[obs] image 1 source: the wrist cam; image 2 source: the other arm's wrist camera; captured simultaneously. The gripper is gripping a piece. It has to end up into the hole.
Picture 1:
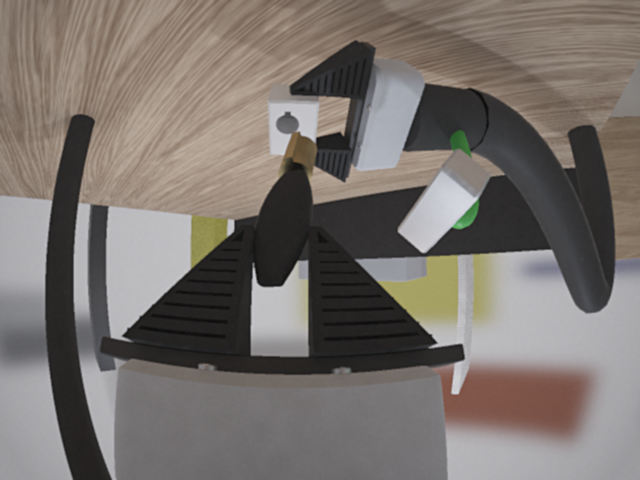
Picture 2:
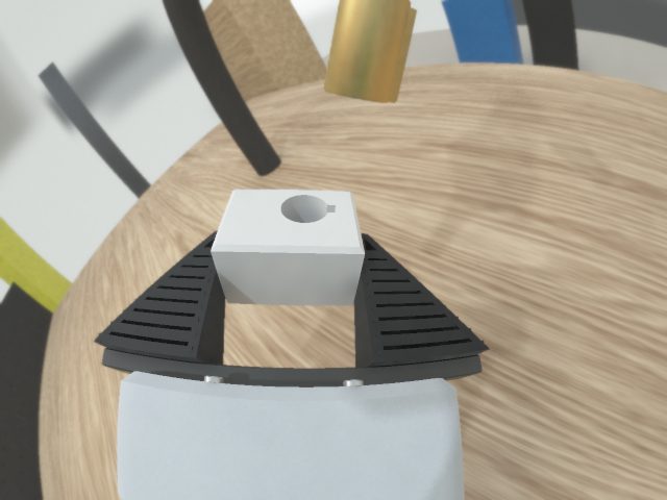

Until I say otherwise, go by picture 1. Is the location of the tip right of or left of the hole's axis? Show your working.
Tip at [302, 147], hole at [287, 124]
Gap along the axis ≈ 40.7 mm
Pushed straight in, it lands at [303, 110]
Its miss has a component of 14.6 px right
Scale that way ≈ 1.53 px/mm
Offset = 14.6 / 1.53 = 9.5 mm
Answer: Right
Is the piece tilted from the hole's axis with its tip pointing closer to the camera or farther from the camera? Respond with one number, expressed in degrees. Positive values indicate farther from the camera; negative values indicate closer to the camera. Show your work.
Tip at [302, 147]
50 mm back along its center line: [285, 213]
If it were straight, that would be at [301, 221]
The difference has a component of 6.4 px closer to the camera
At about 1.54 px/mm, that's 6.4 / 1.54 = 4.2 mm
Its back end leans asin(4.2 / 50) = 5° that way, so its tip points farther from the camera
Answer: 5
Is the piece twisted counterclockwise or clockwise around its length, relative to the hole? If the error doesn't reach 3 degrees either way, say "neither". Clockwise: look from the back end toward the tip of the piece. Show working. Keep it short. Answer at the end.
Across its tip, its midline runs from [289, 150] to [315, 145]
Matched to the hole, that would run from [288, 146] to [316, 149]
So it's rolled about 20° counterclockwise
Answer: Counterclockwise
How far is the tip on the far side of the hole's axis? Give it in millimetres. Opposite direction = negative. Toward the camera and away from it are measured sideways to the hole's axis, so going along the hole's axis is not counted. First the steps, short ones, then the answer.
Picture 1: tip at [302, 147], hole at [287, 124]
Picture 2: tip at [356, 95], hole at [304, 207]
Let g be the gap along the axis, d the offset away from picture 1's camera, and s the offset to the right in picture 1
s ≈ 9.5 mm
In picture 1 it looks 11.6 mm out along the axis: 0.53 g + 0.85 d - 0.04 s = 11.6
In picture 2 it looks 27.2 mm out along the axis: 0.81 g + 0.02 d - 0.59 s = 27.2
Solving: g = 40.8 mm, d = -11.3 mm
Answer: -11.3
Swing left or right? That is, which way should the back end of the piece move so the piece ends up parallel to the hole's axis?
Right
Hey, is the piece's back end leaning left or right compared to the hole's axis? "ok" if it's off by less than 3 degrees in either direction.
Left
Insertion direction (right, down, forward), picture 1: [-0.04, -0.83, 0.56]
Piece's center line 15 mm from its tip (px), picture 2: [368, 36]
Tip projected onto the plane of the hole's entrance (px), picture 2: [339, 227]
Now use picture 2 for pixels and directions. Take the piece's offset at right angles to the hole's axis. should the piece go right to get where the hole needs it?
no
